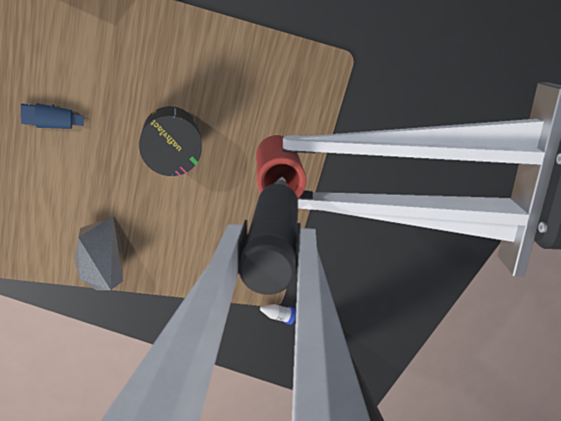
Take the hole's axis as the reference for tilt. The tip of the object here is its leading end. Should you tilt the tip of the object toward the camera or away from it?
toward
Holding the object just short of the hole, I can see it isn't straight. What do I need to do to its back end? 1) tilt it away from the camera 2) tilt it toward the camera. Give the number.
1
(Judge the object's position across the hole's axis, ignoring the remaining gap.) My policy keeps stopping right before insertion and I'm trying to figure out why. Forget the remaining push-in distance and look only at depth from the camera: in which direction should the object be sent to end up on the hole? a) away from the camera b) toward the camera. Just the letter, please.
a
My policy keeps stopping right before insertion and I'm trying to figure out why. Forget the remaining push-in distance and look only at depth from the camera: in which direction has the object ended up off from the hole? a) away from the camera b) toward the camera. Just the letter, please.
b
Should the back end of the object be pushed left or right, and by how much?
Right, 7°
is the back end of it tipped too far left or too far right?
left
